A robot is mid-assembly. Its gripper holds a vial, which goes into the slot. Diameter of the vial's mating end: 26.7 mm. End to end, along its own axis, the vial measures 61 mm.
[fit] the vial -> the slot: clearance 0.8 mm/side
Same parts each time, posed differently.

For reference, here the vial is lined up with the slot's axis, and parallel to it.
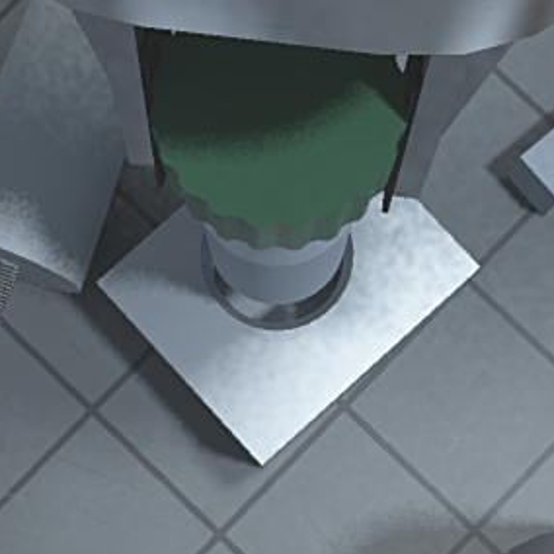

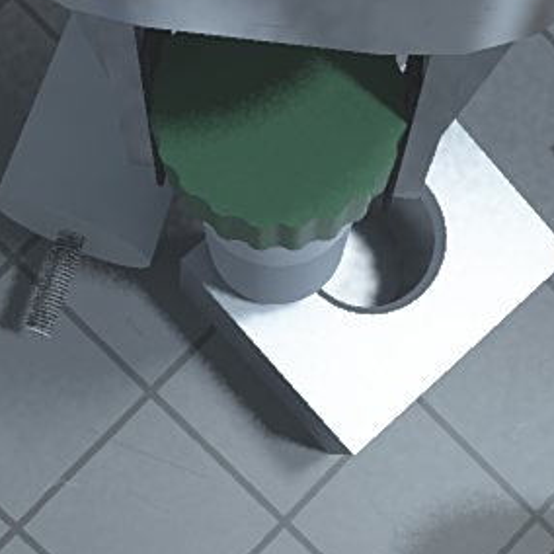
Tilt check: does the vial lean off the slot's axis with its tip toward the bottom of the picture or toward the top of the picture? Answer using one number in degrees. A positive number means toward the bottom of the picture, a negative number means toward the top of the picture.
3
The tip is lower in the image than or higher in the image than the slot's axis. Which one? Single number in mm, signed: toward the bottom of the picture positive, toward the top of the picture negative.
1.7
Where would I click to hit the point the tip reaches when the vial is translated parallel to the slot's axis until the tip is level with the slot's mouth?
(275, 241)
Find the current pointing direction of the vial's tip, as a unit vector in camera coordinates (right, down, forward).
[0.01, 0.06, 1.00]

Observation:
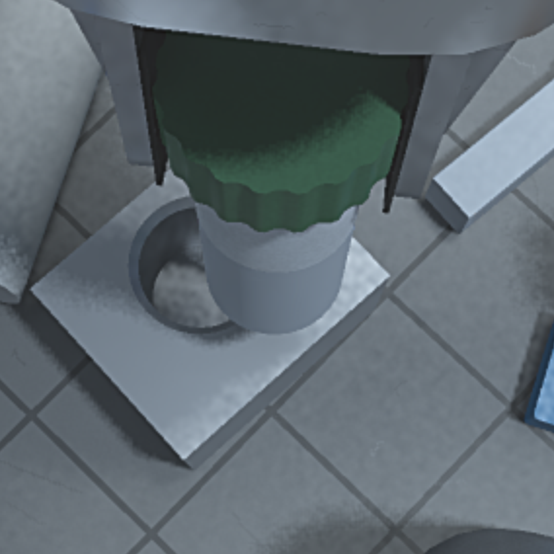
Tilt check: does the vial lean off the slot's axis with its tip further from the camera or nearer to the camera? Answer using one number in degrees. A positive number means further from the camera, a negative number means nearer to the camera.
-6
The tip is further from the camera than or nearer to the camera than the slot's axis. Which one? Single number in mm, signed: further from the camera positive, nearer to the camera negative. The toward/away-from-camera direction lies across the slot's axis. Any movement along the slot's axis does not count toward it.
-11.4
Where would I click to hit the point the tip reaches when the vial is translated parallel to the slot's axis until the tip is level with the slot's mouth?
(273, 305)
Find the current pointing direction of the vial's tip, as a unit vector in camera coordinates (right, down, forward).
[0.00, 0.23, 0.97]

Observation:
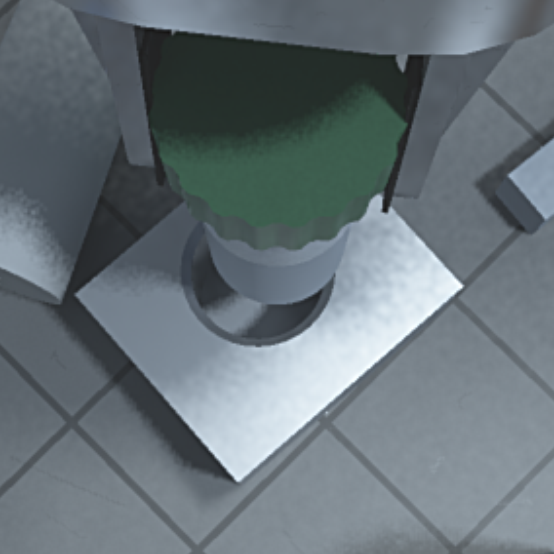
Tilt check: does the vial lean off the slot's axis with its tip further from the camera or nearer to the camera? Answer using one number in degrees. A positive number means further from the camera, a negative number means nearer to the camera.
1
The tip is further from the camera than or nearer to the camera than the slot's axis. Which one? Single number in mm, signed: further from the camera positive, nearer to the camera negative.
3.5
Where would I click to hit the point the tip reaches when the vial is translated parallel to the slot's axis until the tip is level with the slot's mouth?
(277, 252)
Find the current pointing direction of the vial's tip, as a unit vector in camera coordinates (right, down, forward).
[0.01, 0.06, 1.00]

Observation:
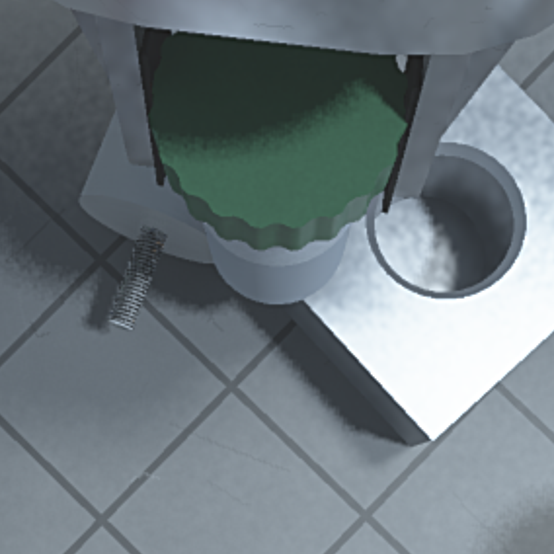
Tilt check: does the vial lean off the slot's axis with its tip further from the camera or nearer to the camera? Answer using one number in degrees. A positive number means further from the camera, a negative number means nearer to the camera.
0
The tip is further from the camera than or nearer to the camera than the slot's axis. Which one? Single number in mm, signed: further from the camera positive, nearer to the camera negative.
-15.0
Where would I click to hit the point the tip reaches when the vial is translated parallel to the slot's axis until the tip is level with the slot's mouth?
(277, 243)
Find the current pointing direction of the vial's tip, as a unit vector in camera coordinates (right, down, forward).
[0.01, 0.06, 1.00]

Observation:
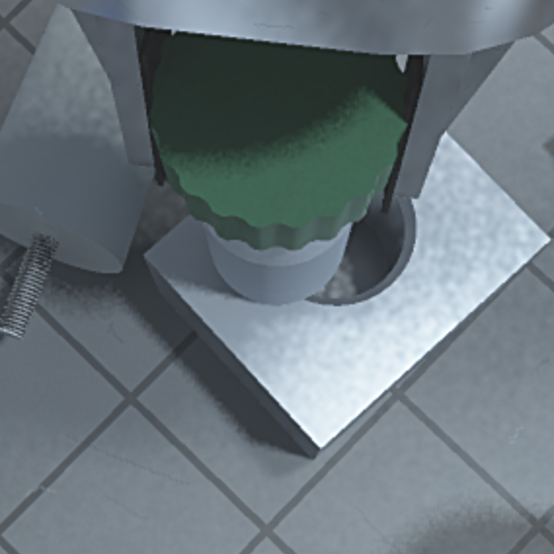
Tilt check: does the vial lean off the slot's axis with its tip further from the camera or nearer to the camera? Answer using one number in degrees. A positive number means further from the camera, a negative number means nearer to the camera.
3
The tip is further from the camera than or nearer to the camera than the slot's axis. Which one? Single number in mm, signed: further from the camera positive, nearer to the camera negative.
-4.2
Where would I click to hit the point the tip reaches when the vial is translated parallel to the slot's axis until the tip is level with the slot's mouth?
(277, 239)
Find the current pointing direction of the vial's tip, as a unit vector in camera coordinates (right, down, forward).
[0.01, 0.06, 1.00]

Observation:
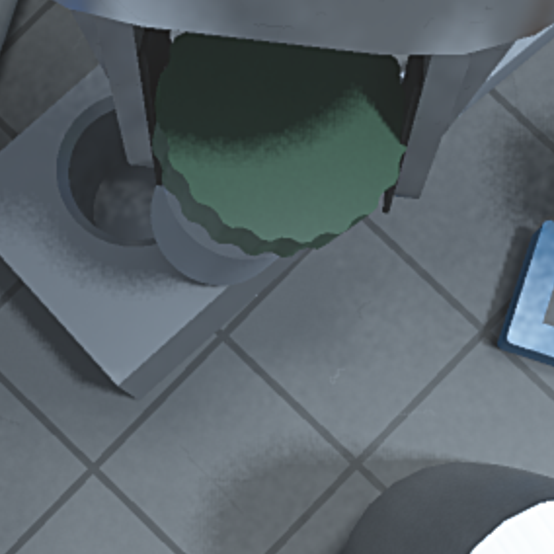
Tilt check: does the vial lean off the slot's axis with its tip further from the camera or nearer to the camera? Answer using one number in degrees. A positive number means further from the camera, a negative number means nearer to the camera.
8
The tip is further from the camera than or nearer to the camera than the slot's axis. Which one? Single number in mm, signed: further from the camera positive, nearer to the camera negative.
-16.4
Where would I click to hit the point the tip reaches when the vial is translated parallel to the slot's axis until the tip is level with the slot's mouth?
(220, 224)
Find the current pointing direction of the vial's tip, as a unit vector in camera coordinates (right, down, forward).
[-0.19, -0.02, 0.98]

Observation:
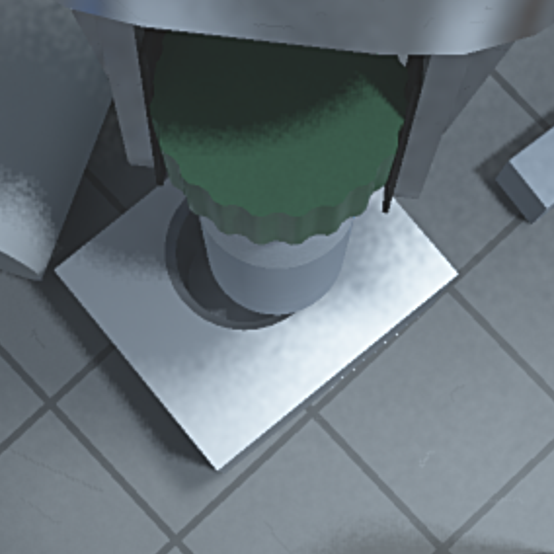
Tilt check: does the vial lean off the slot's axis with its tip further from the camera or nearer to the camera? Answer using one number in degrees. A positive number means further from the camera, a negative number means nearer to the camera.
-3
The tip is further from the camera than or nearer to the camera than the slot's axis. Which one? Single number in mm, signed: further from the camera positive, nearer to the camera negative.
-1.0
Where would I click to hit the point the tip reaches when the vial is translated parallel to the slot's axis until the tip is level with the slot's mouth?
(276, 253)
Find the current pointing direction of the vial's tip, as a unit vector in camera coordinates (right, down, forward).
[0.01, 0.12, 0.99]
